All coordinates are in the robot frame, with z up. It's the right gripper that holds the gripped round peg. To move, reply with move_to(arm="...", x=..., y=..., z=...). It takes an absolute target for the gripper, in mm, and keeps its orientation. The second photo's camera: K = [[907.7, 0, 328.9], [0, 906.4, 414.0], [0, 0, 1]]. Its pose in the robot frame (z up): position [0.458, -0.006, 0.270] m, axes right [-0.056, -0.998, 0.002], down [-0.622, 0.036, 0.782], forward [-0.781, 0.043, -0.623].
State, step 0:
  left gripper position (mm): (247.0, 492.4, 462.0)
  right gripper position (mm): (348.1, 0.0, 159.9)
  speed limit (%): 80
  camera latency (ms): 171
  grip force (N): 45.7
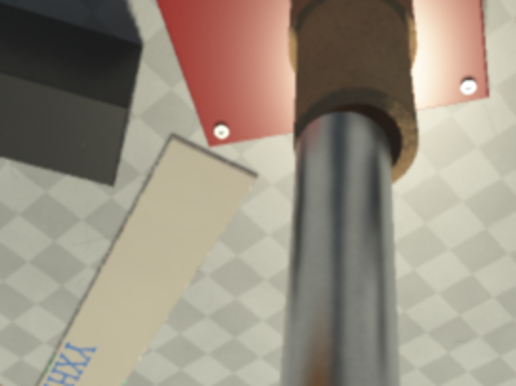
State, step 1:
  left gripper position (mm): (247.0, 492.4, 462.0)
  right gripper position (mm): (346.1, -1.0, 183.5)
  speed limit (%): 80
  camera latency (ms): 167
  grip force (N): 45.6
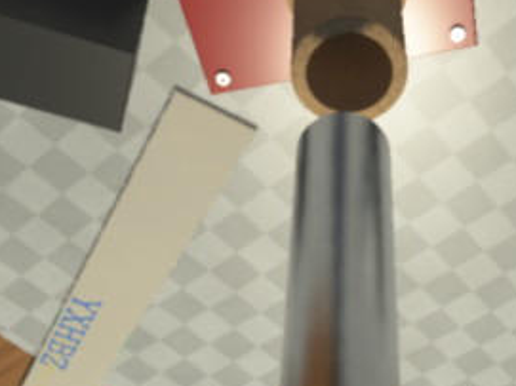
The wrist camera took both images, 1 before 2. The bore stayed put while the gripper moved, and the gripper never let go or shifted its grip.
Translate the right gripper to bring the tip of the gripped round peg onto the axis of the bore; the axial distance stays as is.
move_to(arm="right", x=347.3, y=-2.7, z=183.5)
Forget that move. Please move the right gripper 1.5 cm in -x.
move_to(arm="right", x=331.1, y=-1.0, z=183.5)
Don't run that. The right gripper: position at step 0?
(348.1, 0.0, 159.9)
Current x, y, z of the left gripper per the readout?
(247.0, 492.4, 462.0)
